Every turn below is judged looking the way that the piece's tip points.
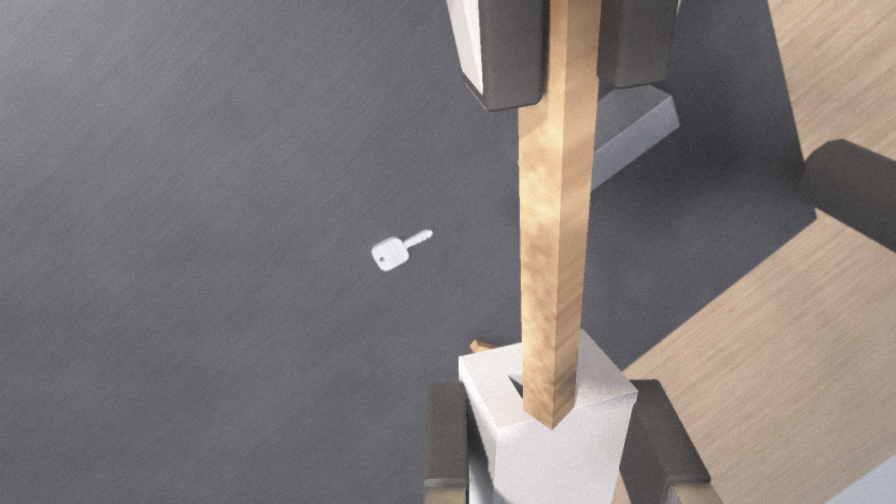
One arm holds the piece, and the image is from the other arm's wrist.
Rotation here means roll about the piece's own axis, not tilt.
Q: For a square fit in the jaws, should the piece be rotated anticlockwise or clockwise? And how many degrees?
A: Clockwise, 31.4 degrees
